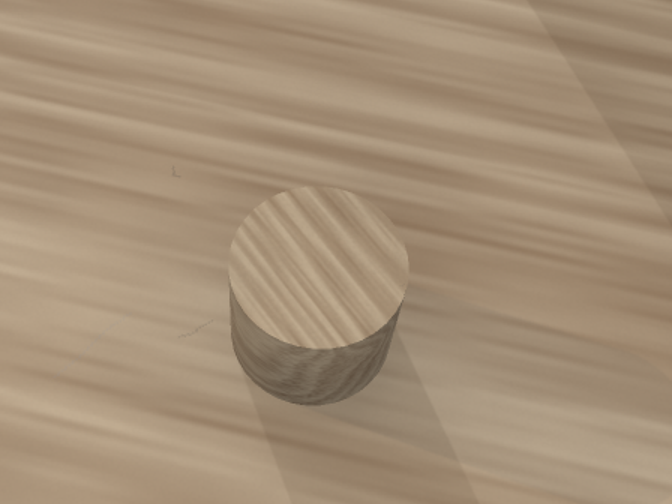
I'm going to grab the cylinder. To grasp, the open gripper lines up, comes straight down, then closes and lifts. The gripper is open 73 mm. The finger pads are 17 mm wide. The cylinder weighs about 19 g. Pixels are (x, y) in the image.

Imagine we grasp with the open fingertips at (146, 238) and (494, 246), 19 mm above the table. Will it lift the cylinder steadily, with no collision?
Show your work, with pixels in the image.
Way in: clear.
The fingers overlap it by 13 mm from their tips.
Width at the pads: 33 mm
Once gripped, the pads press on it about 10° from head-on.
Weight: about 19 g
Center of mass: (314, 298), 11 mm horizontally from the middle of where it's gripped
The pads can hold that.
Answer: Yes
